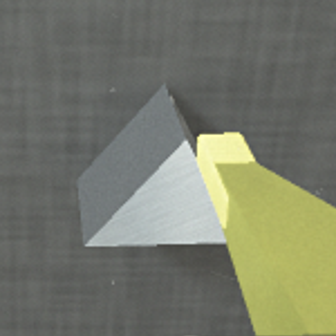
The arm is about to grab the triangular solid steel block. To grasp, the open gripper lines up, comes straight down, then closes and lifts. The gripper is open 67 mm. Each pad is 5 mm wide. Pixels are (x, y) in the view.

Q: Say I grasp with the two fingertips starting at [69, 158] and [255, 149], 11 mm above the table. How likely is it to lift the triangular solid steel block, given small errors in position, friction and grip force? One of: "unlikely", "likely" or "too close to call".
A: too close to call
